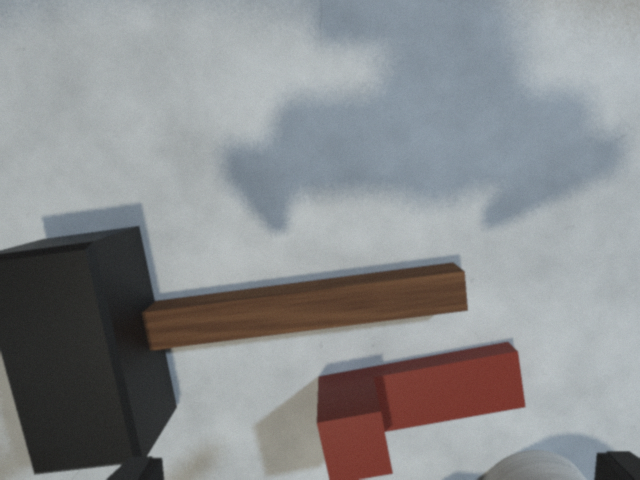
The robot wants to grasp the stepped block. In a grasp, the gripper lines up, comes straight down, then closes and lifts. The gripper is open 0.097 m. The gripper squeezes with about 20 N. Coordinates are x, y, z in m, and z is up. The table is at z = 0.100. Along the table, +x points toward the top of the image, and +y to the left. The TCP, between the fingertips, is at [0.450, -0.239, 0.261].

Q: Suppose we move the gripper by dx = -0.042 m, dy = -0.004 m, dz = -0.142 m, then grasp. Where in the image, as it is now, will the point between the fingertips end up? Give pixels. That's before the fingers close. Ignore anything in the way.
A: [354, 365]

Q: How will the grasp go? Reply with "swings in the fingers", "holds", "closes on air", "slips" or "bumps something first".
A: closes on air

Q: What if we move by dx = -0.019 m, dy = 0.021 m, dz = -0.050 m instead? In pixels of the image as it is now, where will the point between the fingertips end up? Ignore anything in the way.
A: [298, 423]

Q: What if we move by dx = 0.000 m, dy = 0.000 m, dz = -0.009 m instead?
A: [373, 450]
